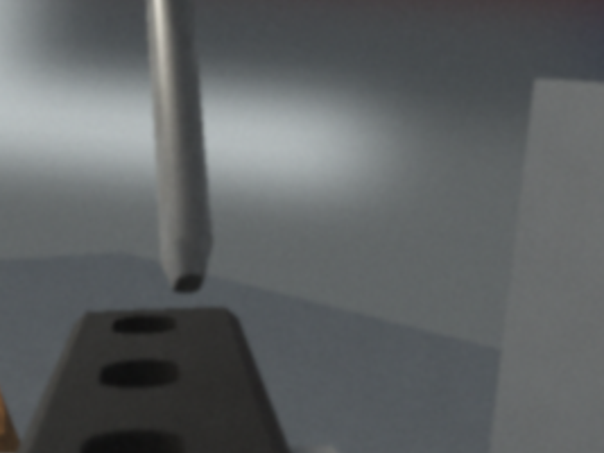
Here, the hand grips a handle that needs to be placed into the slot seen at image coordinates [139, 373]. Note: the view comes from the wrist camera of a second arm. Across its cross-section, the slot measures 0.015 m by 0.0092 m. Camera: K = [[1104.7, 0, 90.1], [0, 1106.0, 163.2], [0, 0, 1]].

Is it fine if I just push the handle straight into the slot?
No. Swing the handle's tail end 28° toward the viewer, pivoting on its leading end. Roll it 8° clockwise, as seen from its tail end. Move the handle 6.3 mm to the left and 9.1 mm toward the viewer. Then guide it straight in.
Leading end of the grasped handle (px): (188, 284)
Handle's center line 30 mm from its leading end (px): (174, 74)
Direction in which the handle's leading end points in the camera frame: [0.02, 0.89, -0.45]
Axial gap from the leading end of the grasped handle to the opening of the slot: 8.7 mm
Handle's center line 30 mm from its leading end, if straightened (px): (177, 39)
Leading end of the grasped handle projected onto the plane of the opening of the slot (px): (191, 354)
